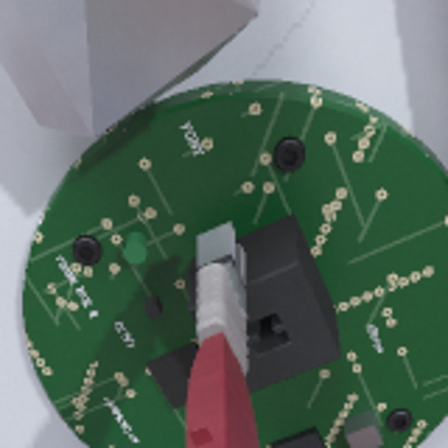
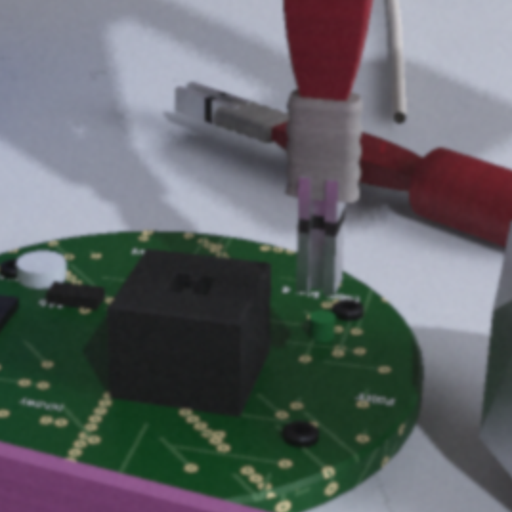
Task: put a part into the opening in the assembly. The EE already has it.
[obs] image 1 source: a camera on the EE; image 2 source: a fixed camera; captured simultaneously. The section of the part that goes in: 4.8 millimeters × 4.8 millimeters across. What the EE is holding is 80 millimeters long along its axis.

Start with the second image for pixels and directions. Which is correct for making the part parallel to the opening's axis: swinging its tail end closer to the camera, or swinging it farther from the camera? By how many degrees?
1° farther

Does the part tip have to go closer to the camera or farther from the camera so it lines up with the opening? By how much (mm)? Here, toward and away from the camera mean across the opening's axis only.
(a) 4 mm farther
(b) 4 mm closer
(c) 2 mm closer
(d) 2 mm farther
a

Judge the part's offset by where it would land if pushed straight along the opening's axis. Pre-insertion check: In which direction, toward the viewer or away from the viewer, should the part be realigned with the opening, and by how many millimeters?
Away from the viewer, 4 mm

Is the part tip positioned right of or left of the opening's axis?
Right

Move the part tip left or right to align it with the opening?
Left
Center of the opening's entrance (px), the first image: (266, 335)
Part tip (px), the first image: (221, 243)
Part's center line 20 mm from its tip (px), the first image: (222, 327)
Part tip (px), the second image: (319, 285)
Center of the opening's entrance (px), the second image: (190, 282)
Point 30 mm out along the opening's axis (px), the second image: (189, 65)
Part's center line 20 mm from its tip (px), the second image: (323, 139)
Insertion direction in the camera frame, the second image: [0.04, 0.90, 0.43]
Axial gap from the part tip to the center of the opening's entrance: 2 mm
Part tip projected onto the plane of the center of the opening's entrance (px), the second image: (318, 300)
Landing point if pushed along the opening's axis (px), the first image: (221, 235)
